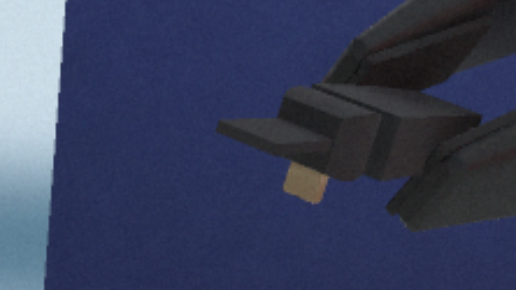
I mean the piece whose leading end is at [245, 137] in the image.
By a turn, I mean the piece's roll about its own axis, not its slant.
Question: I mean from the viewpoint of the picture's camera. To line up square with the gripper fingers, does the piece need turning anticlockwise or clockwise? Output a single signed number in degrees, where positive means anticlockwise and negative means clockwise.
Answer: -29
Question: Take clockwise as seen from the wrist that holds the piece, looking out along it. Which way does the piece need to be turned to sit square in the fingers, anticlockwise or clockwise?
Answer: anticlockwise
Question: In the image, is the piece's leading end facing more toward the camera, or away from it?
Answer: toward
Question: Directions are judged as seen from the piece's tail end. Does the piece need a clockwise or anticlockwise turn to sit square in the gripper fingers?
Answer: anticlockwise
